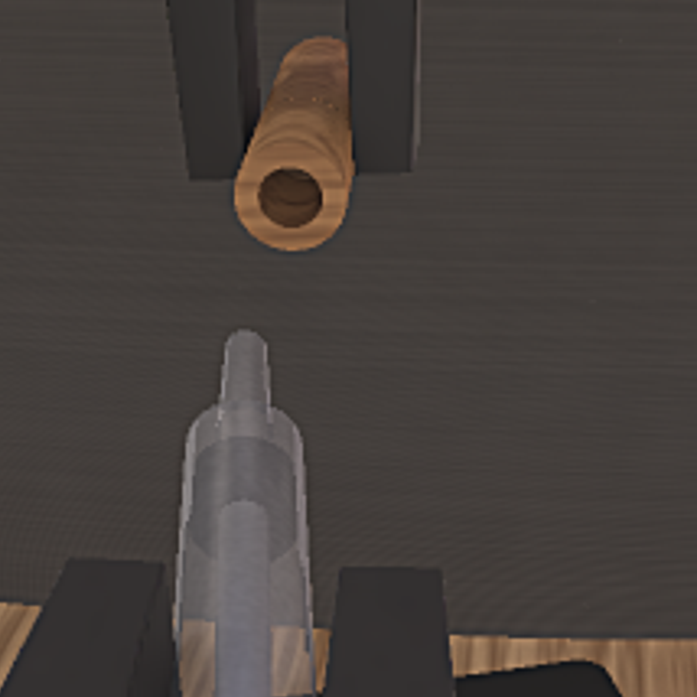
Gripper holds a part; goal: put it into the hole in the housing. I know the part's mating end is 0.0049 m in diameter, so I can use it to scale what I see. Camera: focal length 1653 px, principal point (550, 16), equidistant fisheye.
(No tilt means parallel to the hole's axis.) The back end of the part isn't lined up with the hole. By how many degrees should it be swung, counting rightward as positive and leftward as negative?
-6.6°
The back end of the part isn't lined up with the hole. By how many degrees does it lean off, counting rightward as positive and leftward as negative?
+6.6°
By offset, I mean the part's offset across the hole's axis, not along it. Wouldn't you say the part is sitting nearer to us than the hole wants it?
No
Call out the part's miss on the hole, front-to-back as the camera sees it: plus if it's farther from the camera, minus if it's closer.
+4.4 mm
